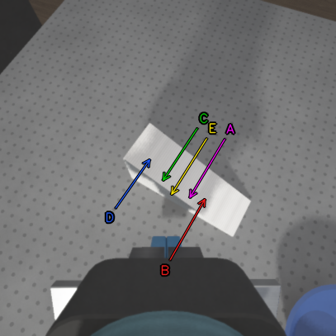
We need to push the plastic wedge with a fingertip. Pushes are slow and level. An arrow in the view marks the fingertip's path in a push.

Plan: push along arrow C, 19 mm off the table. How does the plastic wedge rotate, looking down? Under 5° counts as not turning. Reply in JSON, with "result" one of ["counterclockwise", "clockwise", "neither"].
{"result": "counterclockwise"}
